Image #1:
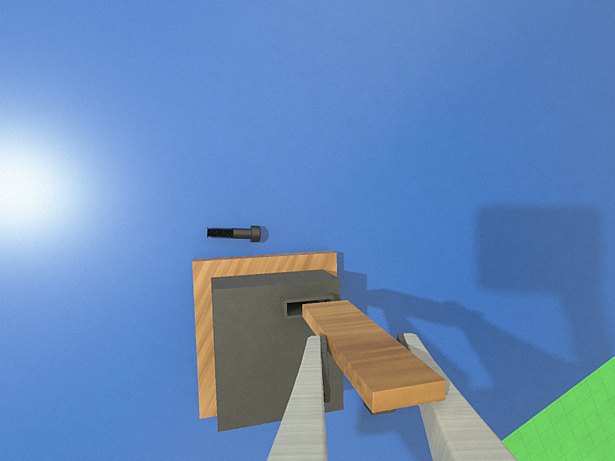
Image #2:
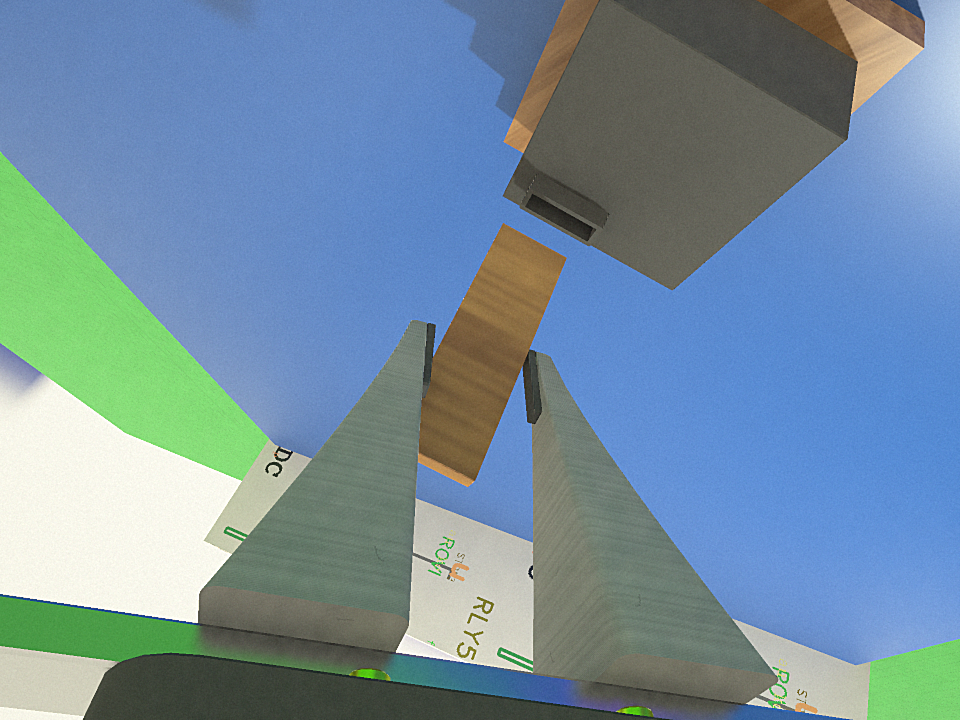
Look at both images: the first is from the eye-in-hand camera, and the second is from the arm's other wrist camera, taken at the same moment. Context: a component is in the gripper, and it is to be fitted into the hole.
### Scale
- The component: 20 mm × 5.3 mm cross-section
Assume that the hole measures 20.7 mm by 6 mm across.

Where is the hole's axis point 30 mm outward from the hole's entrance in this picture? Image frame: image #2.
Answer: (523, 296)
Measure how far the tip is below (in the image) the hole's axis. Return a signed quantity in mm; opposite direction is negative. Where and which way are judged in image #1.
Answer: -2.4
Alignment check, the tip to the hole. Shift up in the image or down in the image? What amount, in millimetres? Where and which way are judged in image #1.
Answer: 2.4 mm down
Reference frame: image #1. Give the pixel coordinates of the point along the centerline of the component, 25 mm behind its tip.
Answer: (345, 329)
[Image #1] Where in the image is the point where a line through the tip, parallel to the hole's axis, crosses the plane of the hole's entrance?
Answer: (317, 301)
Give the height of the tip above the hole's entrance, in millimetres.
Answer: 11.9
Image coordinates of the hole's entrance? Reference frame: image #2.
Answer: (560, 218)
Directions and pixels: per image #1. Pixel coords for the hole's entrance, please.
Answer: (309, 307)
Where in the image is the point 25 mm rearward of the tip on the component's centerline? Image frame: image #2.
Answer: (501, 311)
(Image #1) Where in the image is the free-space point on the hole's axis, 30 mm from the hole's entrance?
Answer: (330, 327)
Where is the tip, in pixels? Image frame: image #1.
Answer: (324, 308)
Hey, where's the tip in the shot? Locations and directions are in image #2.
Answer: (531, 245)
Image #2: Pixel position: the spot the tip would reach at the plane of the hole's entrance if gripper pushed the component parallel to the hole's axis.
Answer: (545, 216)
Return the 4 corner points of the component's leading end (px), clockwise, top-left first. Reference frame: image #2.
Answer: (503, 222), (567, 257), (559, 268), (497, 234)
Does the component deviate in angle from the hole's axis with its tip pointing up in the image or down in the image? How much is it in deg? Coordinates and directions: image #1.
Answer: 4° up
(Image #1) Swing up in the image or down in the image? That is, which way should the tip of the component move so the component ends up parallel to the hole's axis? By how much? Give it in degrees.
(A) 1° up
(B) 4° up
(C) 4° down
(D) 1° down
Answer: C
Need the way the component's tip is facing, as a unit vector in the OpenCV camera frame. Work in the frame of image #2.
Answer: [0.36, -0.77, 0.53]
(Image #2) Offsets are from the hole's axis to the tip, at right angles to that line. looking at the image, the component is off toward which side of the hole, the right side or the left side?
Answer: the left side
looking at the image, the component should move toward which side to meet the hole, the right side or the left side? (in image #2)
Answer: the right side
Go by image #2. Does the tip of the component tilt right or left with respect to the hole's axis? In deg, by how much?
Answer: 1° left
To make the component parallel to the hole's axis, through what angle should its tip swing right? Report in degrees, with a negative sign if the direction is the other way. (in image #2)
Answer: 1
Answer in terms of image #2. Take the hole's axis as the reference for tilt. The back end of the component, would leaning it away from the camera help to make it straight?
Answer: Yes
